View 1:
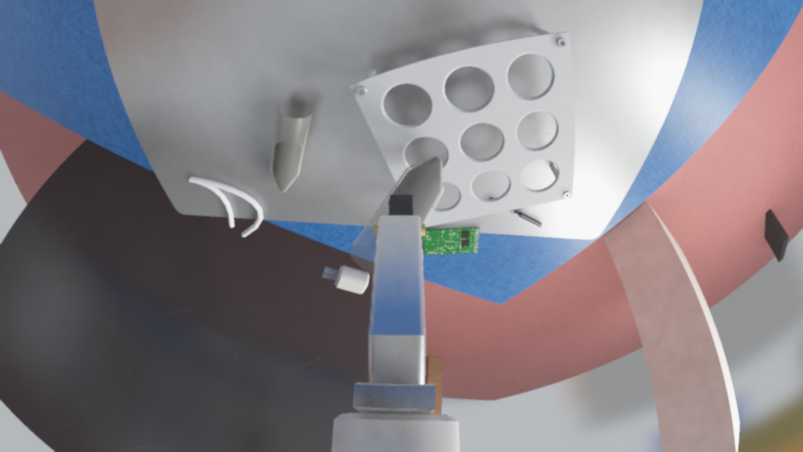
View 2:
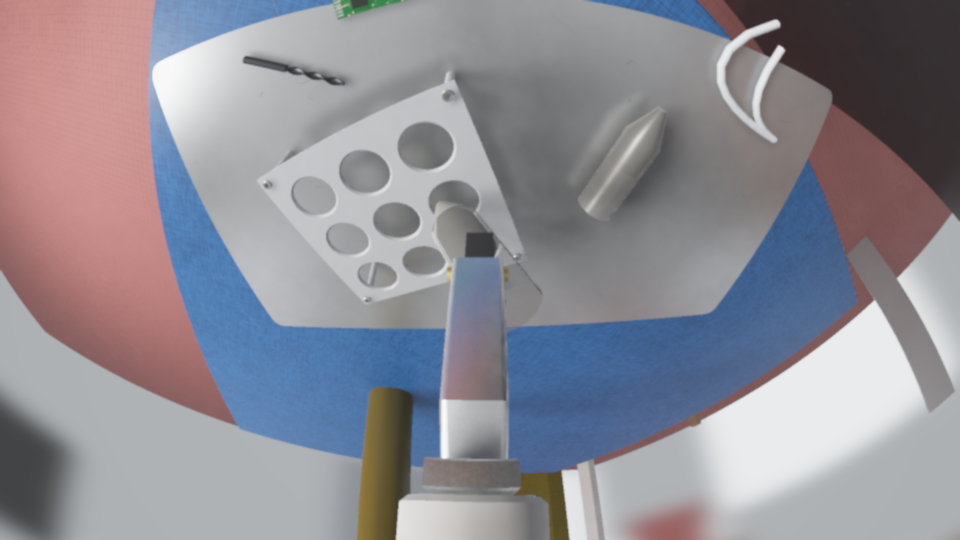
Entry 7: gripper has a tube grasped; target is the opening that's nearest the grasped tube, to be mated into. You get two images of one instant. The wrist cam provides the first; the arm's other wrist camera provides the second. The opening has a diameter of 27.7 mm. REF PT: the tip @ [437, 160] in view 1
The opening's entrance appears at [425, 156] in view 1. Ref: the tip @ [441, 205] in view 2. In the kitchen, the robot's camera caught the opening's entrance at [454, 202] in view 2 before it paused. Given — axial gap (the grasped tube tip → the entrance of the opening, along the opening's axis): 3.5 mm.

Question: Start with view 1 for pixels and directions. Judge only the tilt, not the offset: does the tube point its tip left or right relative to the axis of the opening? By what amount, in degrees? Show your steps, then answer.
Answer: Tip at [437, 160]
50 mm back along its center line: [403, 214]
If it were straight, that would be at [439, 215]
The difference has a component of 36.6 px left
At about 1.93 px/mm, that's 36.6 / 1.93 = 19.0 mm
Its tail end leans asin(19.0 / 50) = 22° that way, so its tip points right
So: 22° right
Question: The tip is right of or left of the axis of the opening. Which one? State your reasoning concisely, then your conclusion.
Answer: Tip at [437, 160], opening at [425, 156]
Gap along the axis ≈ 3.5 mm
Pushed straight in, it lands at [437, 157]
Its miss has a component of 11.3 px right
Scale that way ≈ 1.54 px/mm
Offset = 11.3 / 1.54 = 7.3 mm
So: Right
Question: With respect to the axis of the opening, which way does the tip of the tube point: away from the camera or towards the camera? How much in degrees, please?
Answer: 3° towards
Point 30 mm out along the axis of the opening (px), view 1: [425, 185]
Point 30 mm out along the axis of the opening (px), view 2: [453, 237]
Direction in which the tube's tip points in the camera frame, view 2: [-0.41, -0.61, 0.68]
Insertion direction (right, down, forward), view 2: [-0.04, -0.73, 0.68]
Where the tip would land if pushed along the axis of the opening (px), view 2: [441, 202]
